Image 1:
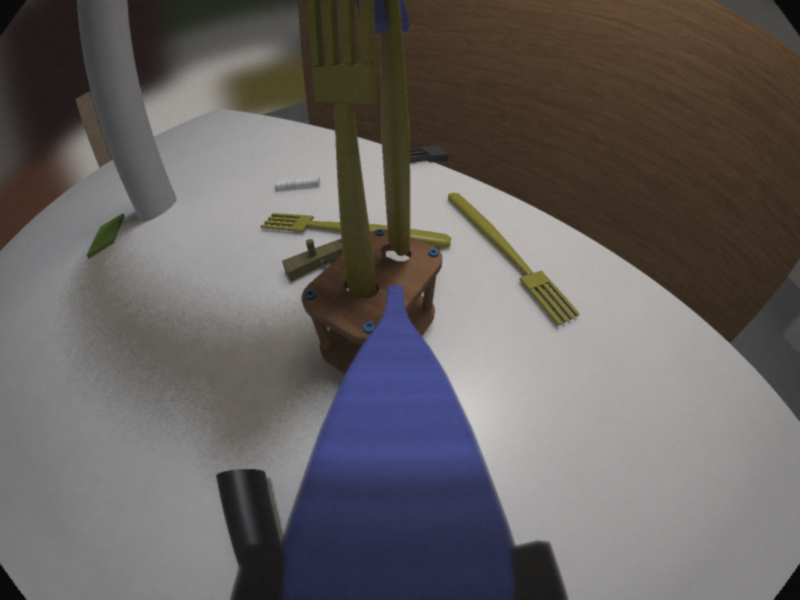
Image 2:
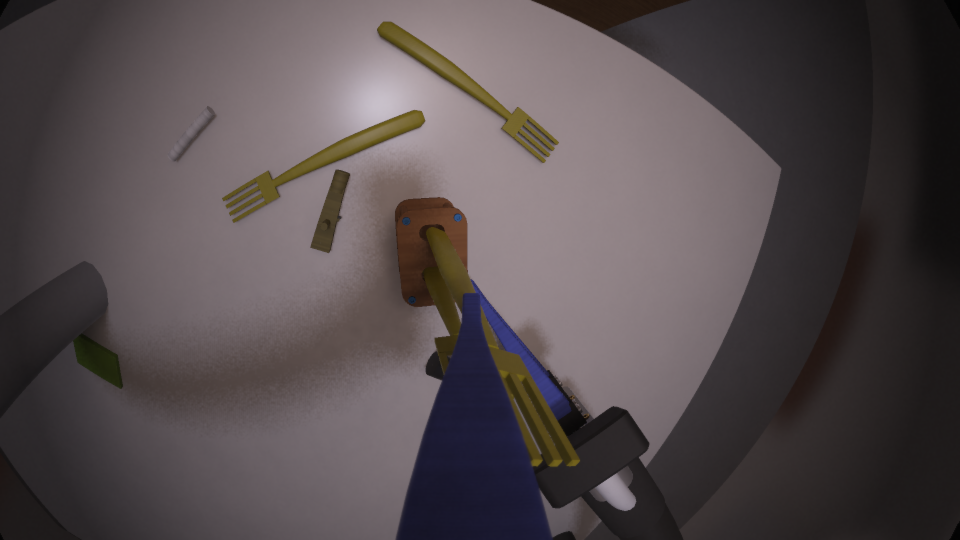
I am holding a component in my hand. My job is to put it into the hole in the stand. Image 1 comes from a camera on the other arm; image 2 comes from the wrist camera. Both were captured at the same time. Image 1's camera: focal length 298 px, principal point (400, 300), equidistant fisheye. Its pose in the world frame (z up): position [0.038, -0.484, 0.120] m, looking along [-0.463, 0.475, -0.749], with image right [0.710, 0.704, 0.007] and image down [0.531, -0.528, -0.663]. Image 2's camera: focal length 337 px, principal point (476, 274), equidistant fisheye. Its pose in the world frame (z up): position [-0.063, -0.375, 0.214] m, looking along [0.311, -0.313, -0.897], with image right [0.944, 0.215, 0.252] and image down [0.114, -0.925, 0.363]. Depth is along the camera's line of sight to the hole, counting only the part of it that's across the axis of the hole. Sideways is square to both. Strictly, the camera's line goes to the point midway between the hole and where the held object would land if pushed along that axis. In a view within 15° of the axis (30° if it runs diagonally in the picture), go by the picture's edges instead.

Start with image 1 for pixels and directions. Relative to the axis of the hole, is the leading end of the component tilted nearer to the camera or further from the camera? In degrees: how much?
Further, 3°
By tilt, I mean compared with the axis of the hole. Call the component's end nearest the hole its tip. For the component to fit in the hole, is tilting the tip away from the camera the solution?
No
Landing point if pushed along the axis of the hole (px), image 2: (435, 232)
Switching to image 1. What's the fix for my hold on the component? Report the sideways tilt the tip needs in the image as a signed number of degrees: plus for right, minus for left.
-2°
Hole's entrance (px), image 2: (432, 232)
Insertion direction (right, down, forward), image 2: [-0.25, -0.36, 0.90]
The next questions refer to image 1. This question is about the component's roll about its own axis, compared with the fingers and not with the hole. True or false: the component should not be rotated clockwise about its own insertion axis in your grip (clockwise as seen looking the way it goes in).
True
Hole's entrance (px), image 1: (395, 252)
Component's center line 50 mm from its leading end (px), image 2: (453, 271)
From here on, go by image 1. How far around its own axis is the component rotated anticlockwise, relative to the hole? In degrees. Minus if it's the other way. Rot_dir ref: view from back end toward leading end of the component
-28
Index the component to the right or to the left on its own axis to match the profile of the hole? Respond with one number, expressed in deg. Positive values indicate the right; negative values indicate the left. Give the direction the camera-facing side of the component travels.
28
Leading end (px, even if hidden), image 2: (435, 232)
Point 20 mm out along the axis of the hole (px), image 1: (395, 212)
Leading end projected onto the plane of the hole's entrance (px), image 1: (399, 253)
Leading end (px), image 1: (399, 250)
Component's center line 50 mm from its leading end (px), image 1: (395, 137)
